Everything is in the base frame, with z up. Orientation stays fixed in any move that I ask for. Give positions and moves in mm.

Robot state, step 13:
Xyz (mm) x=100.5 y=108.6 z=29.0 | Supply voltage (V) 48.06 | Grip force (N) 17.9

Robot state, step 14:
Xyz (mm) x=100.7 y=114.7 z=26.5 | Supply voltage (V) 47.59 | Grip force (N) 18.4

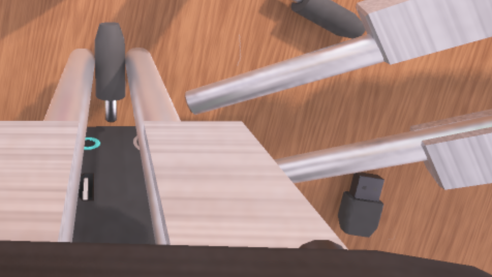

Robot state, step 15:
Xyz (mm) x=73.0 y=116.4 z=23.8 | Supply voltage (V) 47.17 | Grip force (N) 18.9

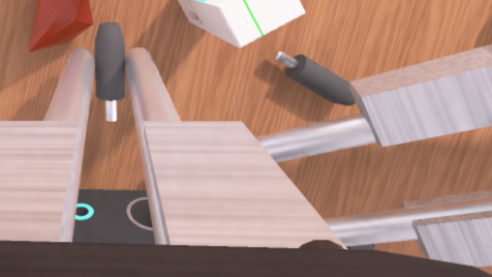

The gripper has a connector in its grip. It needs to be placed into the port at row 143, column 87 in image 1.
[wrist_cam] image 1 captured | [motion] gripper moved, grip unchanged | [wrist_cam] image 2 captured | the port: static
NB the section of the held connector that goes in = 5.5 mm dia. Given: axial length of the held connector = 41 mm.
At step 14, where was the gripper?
x=100.7 y=114.7 z=26.5
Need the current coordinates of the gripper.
x=73.0 y=116.4 z=23.8
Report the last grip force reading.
18.9 N
